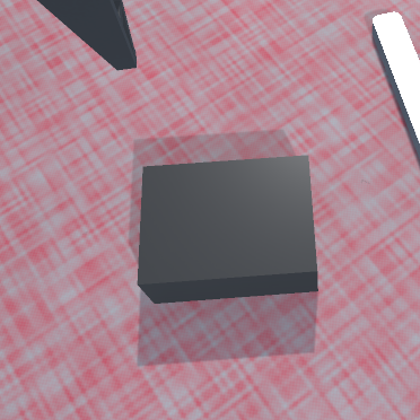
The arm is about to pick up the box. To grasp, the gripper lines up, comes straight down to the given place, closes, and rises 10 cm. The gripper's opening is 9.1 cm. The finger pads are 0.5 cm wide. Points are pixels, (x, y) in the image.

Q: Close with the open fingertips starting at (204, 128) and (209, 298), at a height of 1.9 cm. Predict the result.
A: It's held firmly, and lifts cleanly.
